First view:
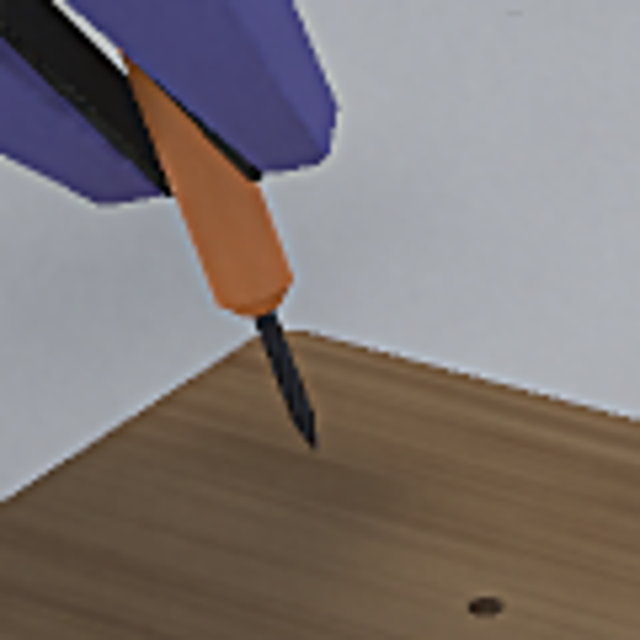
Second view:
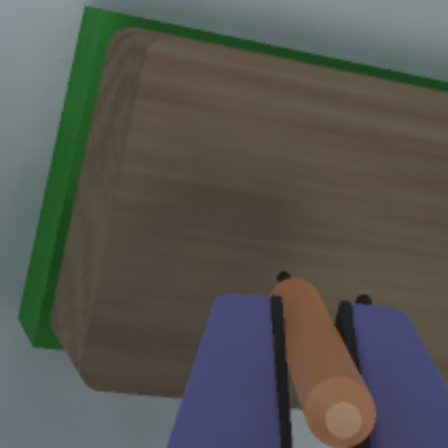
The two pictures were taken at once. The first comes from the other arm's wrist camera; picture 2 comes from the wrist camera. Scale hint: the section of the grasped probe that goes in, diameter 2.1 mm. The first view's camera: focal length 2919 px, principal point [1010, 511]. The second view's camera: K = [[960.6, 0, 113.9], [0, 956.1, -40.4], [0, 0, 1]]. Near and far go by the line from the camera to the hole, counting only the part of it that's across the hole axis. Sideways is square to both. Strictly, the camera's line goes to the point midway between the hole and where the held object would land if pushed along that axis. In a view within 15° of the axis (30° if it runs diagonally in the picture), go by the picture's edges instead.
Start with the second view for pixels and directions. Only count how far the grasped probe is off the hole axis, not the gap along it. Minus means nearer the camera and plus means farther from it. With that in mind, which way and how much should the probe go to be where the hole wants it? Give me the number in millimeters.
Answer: +20.8 mm

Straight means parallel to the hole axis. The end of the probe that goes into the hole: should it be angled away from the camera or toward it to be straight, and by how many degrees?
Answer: Toward the camera, 18°
